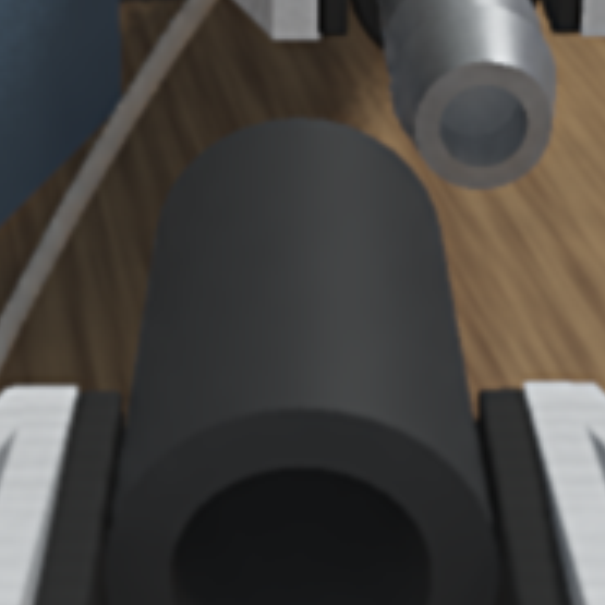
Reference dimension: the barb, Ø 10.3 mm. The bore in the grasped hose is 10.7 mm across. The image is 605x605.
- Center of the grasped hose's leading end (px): (298, 251)
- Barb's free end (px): (483, 126)
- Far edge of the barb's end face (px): (489, 189)
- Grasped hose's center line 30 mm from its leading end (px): (300, 558)
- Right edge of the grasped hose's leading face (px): (441, 232)
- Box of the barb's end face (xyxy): [415, 61, 552, 189]
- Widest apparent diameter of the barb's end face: 139 px
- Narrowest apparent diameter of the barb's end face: 127 px
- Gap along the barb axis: 8.4 mm
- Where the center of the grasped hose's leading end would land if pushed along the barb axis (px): (297, 192)
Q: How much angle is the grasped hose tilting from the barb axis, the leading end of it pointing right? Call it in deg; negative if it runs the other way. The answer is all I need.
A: 0.0
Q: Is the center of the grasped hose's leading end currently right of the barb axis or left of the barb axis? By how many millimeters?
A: Left, 11.3 mm
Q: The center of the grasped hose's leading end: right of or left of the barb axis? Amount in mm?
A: Left, 11.3 mm
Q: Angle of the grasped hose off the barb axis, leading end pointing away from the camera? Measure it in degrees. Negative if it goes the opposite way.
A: 0.0
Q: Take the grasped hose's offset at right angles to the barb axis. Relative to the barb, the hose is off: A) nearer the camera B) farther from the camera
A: B
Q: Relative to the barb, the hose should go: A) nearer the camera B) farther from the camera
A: A
